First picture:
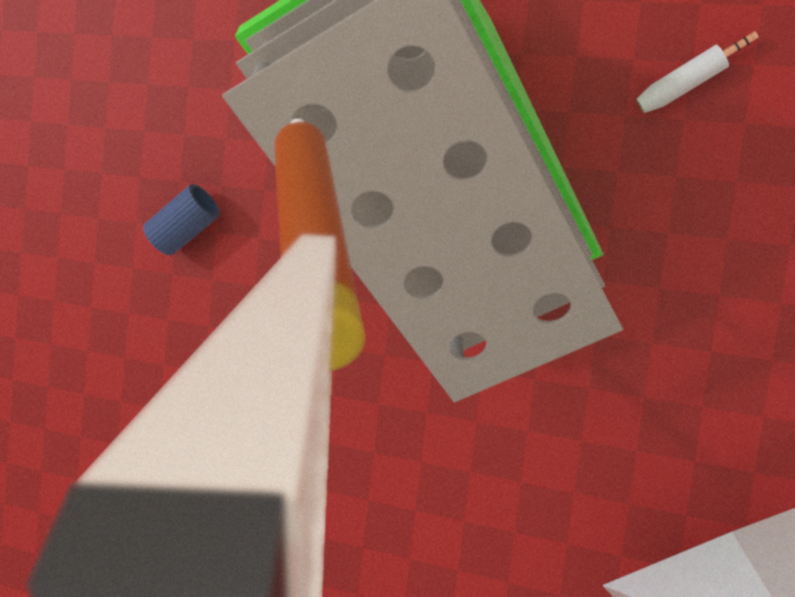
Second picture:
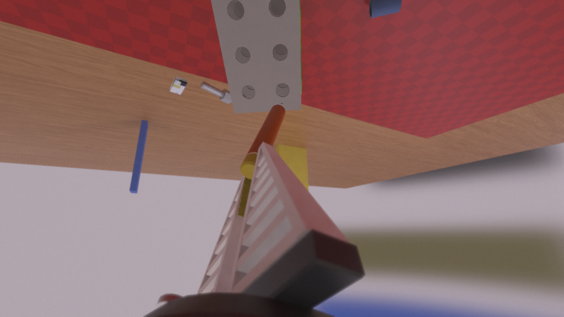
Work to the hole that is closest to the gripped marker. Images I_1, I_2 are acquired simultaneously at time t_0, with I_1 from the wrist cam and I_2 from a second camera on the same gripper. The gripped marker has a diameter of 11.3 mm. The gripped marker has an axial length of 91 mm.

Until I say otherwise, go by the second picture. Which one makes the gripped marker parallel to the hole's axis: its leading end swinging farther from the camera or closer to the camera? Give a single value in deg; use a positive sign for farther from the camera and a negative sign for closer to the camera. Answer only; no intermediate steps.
0
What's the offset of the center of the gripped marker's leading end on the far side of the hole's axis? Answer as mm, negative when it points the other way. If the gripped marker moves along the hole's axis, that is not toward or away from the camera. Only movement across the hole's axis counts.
7.2
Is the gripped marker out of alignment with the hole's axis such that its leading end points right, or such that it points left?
right
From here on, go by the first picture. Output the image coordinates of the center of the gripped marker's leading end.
(296, 119)
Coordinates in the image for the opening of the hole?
(313, 125)
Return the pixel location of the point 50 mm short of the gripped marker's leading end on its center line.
(309, 214)
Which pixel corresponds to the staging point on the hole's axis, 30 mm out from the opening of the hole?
(304, 181)
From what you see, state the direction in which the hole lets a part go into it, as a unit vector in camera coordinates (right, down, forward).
[-0.03, -0.59, 0.80]
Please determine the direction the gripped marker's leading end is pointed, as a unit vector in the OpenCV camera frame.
[-0.16, -0.54, 0.82]
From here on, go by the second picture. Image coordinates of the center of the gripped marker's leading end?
(281, 103)
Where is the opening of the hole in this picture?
(282, 90)
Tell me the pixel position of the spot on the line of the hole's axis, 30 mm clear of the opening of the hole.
(281, 104)
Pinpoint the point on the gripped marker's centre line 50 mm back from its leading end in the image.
(268, 132)
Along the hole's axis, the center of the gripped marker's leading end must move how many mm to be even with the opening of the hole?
11.0 mm
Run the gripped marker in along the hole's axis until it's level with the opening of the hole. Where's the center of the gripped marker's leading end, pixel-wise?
(282, 98)
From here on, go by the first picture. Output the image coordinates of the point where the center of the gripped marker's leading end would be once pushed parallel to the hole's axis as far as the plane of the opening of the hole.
(300, 101)
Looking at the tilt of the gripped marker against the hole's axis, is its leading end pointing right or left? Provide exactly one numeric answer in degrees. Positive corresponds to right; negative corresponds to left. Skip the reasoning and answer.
-7
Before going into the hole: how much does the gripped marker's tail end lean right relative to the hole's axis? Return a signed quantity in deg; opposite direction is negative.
7
